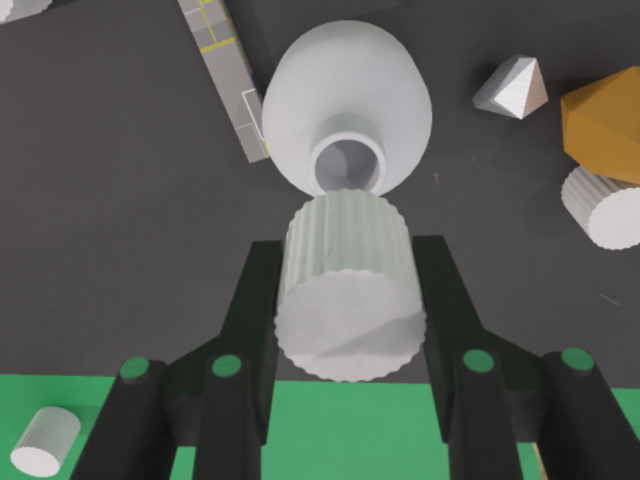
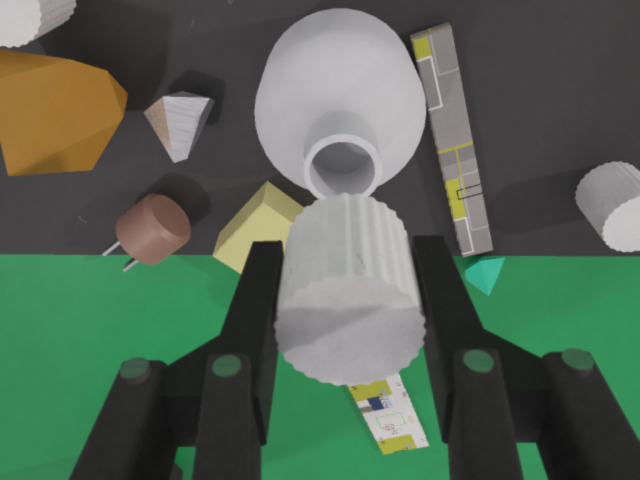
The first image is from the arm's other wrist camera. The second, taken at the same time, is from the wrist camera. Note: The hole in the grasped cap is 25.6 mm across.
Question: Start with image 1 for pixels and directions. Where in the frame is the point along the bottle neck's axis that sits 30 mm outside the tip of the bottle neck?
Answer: (348, 217)
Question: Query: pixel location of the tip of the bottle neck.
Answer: (347, 170)
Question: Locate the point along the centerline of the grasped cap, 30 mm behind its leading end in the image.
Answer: (350, 327)
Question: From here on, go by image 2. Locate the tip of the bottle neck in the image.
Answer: (342, 172)
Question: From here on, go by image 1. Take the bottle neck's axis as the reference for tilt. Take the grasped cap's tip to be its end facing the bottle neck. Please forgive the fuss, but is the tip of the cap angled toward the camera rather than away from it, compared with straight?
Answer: Yes
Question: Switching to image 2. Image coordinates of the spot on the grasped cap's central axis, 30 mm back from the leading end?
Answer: (349, 331)
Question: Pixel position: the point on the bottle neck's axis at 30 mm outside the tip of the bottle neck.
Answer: (344, 225)
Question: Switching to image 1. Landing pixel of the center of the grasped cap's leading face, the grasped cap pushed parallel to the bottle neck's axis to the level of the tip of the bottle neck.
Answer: (346, 173)
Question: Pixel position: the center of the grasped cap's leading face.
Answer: (347, 242)
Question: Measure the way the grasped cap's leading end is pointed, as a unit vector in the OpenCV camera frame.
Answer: [0.03, -0.56, 0.83]
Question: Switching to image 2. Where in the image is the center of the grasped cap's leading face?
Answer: (346, 246)
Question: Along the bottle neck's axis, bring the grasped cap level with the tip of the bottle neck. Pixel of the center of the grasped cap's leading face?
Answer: (343, 169)
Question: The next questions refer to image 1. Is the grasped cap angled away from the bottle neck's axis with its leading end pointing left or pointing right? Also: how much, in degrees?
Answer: Left, 1°
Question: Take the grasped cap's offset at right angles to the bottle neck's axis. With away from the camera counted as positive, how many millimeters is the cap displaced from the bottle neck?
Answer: 1 mm
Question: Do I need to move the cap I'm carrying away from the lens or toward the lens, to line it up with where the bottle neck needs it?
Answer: I need to move it toward the lens.
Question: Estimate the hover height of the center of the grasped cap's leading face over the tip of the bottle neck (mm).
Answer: 41 mm
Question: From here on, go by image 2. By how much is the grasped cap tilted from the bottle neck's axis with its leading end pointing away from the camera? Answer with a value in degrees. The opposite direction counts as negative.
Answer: 2
